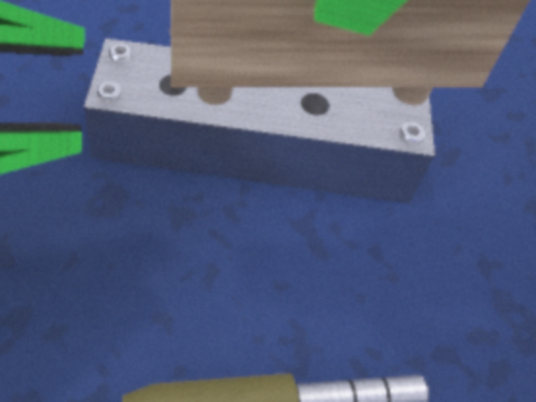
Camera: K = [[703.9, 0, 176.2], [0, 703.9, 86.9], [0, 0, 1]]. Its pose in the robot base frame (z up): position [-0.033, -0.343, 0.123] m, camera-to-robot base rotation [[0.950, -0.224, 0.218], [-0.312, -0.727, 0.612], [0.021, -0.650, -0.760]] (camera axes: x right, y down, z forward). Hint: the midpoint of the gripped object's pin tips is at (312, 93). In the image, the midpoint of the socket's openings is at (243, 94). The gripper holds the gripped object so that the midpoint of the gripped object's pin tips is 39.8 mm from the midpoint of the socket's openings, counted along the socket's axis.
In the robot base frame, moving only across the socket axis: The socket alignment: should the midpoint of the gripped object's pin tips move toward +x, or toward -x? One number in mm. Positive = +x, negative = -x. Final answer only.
2.9
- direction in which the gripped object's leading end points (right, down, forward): [-0.02, 0.64, 0.77]
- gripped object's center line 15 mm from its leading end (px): (326, 40)

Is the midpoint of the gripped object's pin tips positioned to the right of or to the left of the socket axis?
right

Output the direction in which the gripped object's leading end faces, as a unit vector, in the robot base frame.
[0.01, 0.01, -1.00]

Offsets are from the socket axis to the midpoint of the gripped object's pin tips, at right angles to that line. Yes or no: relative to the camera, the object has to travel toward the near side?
No

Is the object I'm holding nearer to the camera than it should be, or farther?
It's nearer than it should be.
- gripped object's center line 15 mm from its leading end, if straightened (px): (326, 39)

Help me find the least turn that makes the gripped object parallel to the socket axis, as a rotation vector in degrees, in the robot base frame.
[-1, 0, 0]
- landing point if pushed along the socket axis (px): (284, 200)

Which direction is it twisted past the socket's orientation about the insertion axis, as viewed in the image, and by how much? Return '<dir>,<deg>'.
counterclockwise,10
